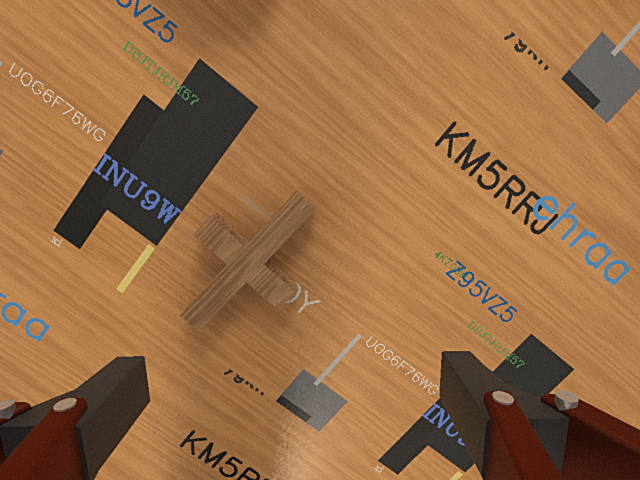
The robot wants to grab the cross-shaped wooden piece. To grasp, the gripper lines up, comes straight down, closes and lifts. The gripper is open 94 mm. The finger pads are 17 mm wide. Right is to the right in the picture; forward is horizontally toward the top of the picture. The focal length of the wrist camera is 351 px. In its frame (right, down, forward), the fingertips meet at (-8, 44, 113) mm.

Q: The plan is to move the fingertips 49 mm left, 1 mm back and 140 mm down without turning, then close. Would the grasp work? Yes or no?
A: Yes
